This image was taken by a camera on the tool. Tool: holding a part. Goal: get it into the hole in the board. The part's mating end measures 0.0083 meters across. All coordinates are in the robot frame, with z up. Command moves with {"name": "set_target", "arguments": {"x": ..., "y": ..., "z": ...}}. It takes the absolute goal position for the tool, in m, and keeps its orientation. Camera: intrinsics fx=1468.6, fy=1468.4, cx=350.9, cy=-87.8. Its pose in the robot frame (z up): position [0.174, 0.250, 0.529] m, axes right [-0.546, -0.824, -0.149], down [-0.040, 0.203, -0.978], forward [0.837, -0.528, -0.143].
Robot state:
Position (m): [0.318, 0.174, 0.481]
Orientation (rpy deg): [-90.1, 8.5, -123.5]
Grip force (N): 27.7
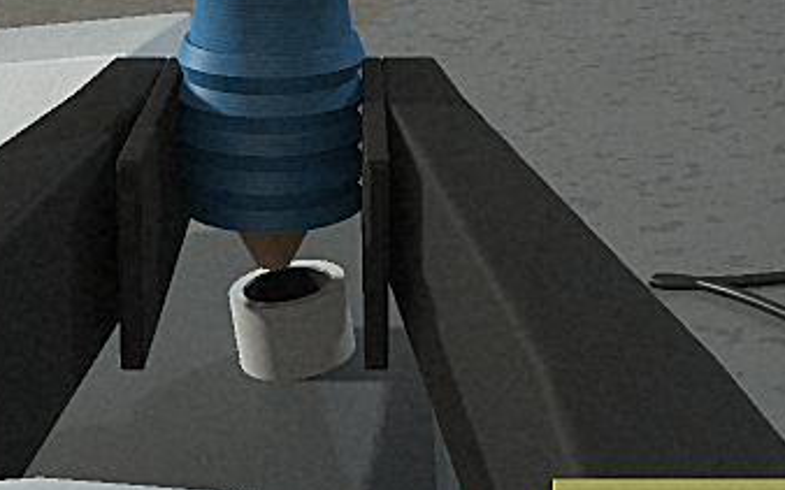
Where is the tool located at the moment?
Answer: [0.318, 0.174, 0.481]
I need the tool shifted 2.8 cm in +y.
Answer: {"name": "set_target", "arguments": {"x": 0.318, "y": 0.202, "z": 0.481}}
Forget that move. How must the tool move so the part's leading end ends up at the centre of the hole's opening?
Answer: {"name": "set_target", "arguments": {"x": 0.318, "y": 0.173, "z": 0.478}}
